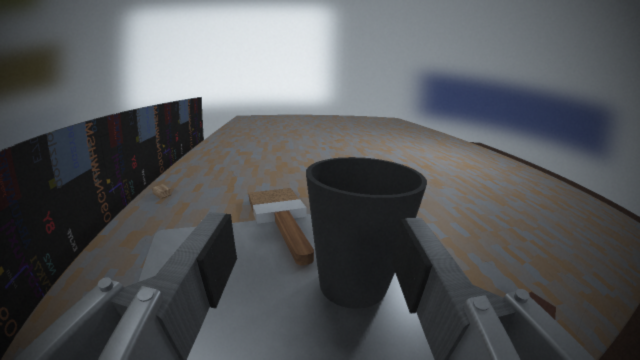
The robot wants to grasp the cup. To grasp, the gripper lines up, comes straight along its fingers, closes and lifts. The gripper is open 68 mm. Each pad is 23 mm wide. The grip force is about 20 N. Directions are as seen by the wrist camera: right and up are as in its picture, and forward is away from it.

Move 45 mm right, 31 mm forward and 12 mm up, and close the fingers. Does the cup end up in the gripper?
No.
